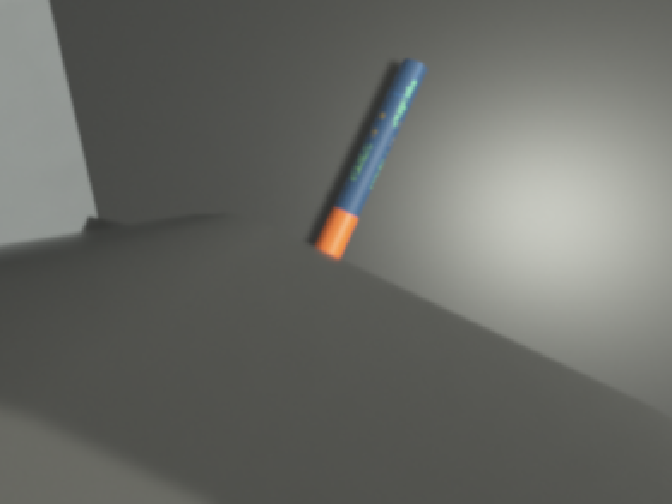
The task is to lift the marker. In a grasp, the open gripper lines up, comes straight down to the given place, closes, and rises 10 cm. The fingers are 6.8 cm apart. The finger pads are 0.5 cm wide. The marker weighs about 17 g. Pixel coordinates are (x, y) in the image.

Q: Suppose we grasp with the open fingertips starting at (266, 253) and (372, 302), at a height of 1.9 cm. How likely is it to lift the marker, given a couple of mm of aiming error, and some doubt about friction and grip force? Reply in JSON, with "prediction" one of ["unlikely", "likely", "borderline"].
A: {"prediction": "unlikely"}
